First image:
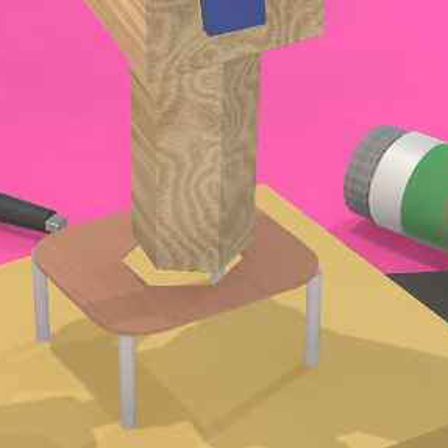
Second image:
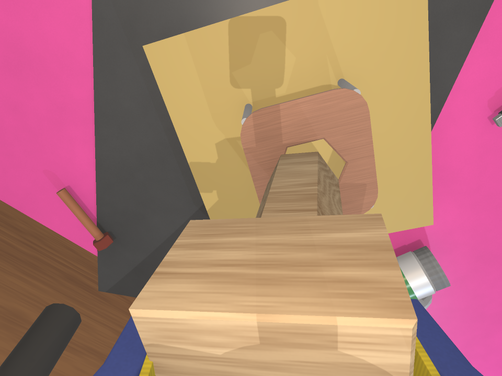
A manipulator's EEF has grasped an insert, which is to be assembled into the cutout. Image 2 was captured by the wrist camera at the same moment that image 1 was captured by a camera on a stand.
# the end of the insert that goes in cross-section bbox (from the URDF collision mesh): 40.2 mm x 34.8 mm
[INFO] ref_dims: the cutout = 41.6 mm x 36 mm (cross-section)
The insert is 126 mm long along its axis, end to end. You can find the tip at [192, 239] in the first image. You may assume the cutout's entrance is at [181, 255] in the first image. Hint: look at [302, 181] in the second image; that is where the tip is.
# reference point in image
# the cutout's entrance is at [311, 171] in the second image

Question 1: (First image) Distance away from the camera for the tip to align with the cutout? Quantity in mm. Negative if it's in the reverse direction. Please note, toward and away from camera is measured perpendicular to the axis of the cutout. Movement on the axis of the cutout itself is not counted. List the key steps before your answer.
The first image: tip at [192, 239], cutout at [181, 255]
The second image: tip at [302, 181], cutout at [311, 171]
Let g be the gap along the axis, d the offset away from the first image's camera, and s the offset to the right in the first image
s ≈ 3.4 mm
In the first image it looks 5.1 mm out along the axis: 0.86 g + 0.51 d = 5.1
In the second image it looks -6.5 mm across the axis (right is positive): 0.82 d - 0.58 s = -6.5
Solving: g = 9.2 mm, d = -5.5 mm
Final answer: 5.5
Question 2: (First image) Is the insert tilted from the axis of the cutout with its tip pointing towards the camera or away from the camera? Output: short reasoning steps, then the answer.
If it were straight, the insert would be seen about 60° from end-on
It's seen about 51° from end-on
Its rear end leans 60 - 51 = 9° towards the camera, so its tip points away from the camera
Final answer: away
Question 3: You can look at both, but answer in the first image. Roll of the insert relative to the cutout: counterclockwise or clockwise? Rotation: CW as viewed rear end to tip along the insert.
clockwise
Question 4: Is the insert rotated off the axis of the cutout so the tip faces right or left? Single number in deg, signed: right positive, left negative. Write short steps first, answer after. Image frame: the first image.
Tip at [192, 239]
50 mm back along its center line: [194, 115]
If it were straight, that would be at [191, 103]
The difference has a component of 2.3 px right
At about 3.19 px/mm, that's 2.3 / 3.19 = 0.7 mm
Its rear end leans asin(0.7 / 50) = 1° that way, so its tip points left
Final answer: -1
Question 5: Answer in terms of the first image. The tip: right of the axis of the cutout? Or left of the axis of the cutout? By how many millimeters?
3.4 mm right
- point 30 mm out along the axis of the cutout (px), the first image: [181, 176]
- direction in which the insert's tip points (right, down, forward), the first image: [0.08, 0.70, 0.71]
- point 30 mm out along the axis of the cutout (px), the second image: [318, 195]
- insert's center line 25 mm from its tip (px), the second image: [299, 201]
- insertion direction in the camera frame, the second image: [0.04, -0.45, 0.89]
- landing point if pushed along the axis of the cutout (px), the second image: [300, 174]
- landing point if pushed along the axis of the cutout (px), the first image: [192, 263]
